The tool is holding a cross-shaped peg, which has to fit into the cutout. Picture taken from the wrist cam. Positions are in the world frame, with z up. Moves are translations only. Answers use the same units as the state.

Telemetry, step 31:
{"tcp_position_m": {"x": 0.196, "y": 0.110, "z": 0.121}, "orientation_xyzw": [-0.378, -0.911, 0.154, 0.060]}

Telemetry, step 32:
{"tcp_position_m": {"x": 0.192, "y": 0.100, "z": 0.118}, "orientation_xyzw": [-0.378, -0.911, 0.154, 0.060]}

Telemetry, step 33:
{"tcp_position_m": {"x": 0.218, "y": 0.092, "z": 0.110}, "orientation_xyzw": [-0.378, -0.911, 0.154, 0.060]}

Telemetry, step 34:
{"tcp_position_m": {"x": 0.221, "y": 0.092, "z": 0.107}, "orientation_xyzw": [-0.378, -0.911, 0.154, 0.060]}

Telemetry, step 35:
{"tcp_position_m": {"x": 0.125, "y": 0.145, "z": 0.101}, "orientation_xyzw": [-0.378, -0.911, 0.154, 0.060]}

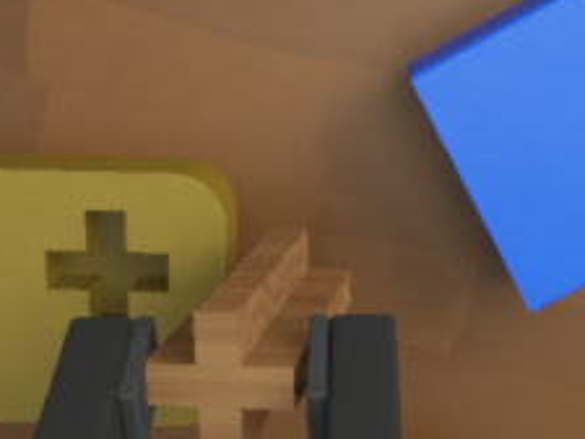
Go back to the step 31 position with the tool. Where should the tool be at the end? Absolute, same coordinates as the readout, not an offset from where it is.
{"x": 0.196, "y": 0.110, "z": 0.121}

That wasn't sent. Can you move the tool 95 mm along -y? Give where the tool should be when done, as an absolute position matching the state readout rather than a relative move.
{"x": 0.125, "y": 0.050, "z": 0.101}

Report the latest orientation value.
[-0.378, -0.911, 0.154, 0.060]
